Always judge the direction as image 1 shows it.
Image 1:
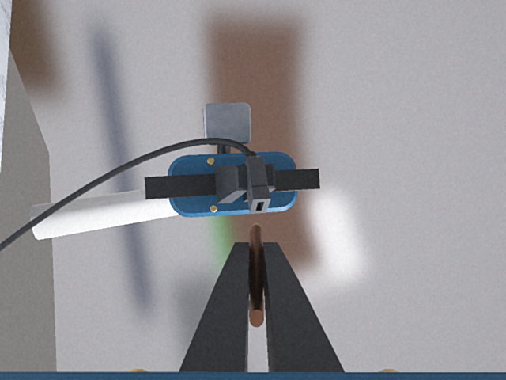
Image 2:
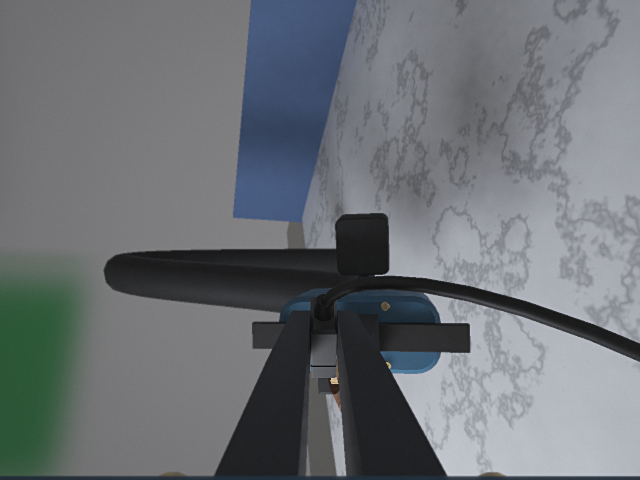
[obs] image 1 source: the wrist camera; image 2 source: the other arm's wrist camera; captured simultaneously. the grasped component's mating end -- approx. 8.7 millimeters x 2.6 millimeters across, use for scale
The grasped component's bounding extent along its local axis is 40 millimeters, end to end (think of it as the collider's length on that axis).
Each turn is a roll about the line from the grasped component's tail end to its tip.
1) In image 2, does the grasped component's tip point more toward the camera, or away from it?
Toward
